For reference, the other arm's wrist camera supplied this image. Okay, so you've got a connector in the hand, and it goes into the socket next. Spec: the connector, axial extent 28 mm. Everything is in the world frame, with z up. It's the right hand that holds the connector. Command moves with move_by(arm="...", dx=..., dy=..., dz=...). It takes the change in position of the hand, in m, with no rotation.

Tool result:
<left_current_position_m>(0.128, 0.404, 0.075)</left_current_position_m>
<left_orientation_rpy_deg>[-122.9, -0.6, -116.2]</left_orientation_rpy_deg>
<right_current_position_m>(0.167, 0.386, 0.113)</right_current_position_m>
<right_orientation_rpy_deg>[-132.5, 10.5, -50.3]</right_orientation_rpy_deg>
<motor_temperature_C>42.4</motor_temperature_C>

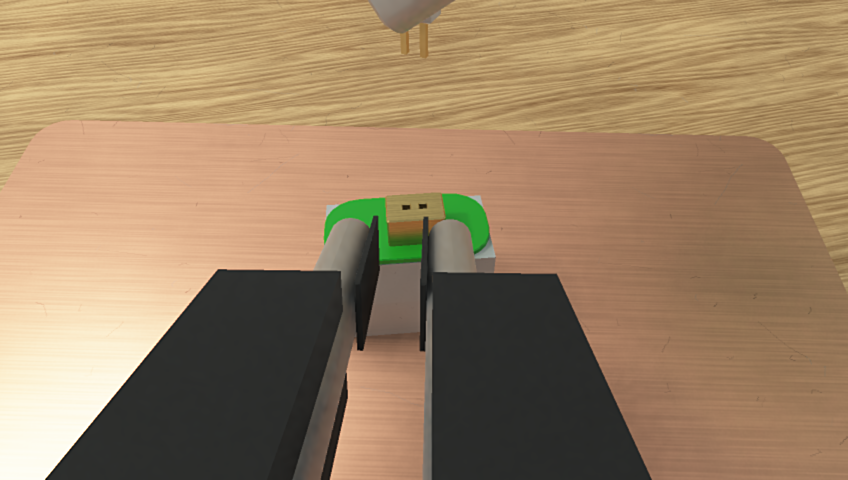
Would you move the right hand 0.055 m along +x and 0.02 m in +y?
move_by(arm="right", dx=0.055, dy=0.020, dz=0.000)
